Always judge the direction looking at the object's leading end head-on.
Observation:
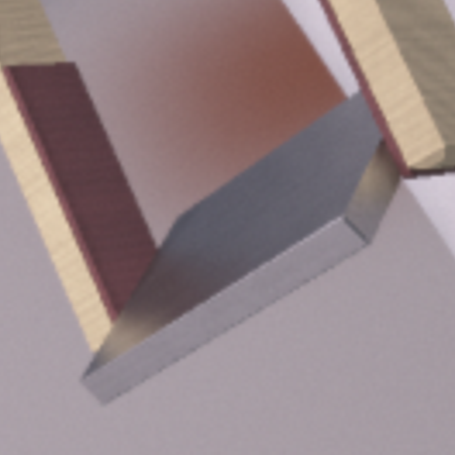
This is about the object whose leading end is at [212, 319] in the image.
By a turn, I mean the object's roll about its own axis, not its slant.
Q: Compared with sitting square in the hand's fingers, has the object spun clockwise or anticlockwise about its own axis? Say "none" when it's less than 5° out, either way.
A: none
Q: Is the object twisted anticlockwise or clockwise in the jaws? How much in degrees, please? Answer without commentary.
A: 2° anticlockwise
